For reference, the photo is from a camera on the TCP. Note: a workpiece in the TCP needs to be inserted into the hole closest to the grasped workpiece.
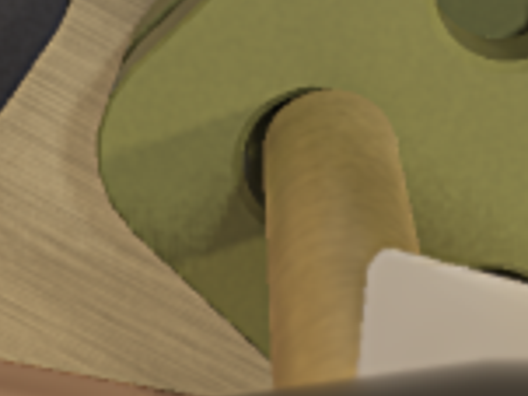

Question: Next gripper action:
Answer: Swing the workpiece's back end 2 degrees to the left and 5 degrees toward the viewer, pivoting on its leading end. Move the workpiece 1 mm to the left and 2 mm away from the viewer. Then push it straight in.
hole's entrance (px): (315, 166)
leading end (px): (330, 150)
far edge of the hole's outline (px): (316, 233)
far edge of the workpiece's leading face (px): (330, 210)
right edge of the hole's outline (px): (389, 165)
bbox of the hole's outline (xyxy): [243, 96, 388, 233]
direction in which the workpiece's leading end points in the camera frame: [0.00, -0.41, 0.91]
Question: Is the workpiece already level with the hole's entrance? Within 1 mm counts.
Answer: yes
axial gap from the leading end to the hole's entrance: 1 mm
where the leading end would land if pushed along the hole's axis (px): (329, 148)
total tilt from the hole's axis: 5 degrees
